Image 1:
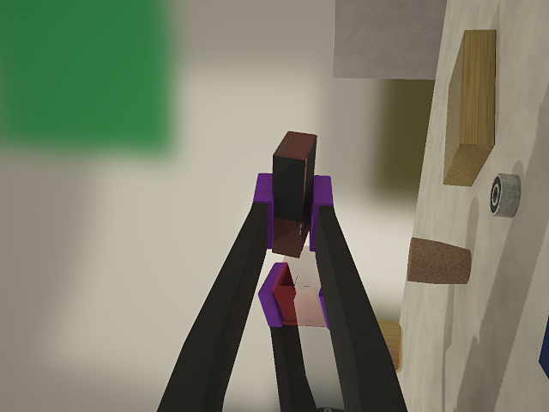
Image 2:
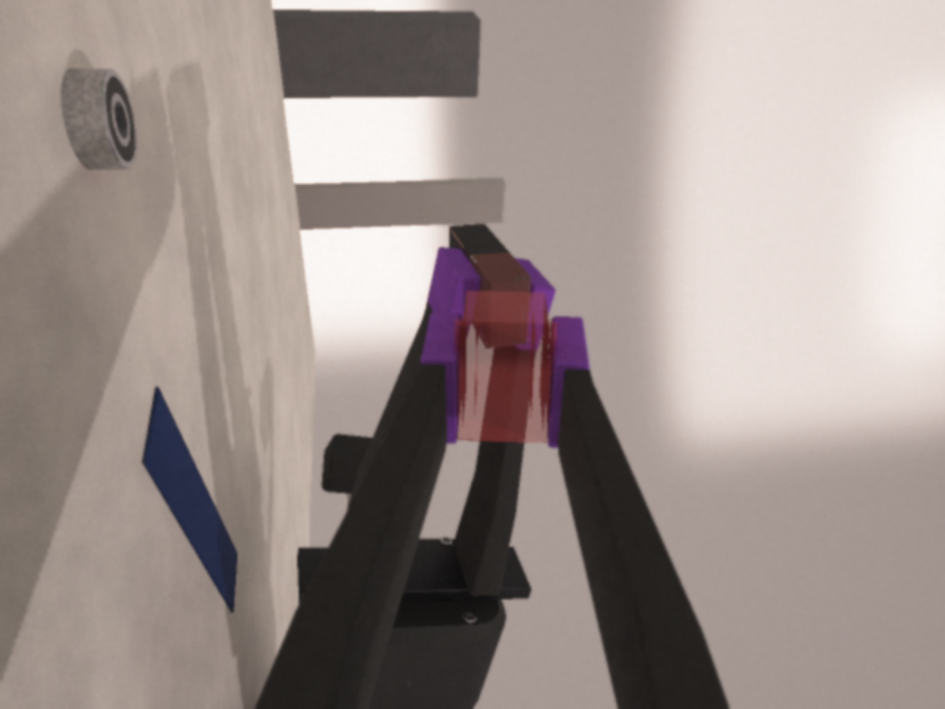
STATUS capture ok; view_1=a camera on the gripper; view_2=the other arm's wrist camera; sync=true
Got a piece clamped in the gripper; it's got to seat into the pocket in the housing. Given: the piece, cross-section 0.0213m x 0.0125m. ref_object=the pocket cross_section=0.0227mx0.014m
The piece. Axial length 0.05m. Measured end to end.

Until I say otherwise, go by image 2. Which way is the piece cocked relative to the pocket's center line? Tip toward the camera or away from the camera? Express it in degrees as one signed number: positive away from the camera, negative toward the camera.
4
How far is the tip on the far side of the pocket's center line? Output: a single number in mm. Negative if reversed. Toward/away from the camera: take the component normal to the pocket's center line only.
-3
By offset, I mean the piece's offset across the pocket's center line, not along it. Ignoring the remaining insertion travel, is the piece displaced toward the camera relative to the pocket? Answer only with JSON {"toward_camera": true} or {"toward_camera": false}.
{"toward_camera": true}
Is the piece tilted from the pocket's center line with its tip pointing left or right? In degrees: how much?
Right, 17 deg
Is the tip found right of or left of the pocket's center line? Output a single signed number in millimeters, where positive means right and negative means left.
1
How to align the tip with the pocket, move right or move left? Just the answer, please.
Left
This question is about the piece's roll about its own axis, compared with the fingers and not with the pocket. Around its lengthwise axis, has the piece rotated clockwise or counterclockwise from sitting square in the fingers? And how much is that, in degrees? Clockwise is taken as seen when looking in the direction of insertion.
Clockwise, 13 deg
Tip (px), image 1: (291, 241)
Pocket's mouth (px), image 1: (299, 266)
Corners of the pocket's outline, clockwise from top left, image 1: (292, 250), (318, 249), (308, 284), (279, 284)
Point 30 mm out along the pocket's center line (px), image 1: (282, 216)
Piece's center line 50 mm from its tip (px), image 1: (296, 144)
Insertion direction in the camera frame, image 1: [0.28, 0.80, 0.53]
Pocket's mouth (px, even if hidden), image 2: (504, 342)
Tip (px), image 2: (508, 314)
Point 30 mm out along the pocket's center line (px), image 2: (504, 301)
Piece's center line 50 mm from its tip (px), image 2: (466, 254)
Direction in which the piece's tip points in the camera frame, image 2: [0.25, 0.47, -0.85]
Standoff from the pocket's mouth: 13 mm
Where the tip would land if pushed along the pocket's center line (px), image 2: (509, 333)
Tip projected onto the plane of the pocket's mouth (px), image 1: (298, 262)
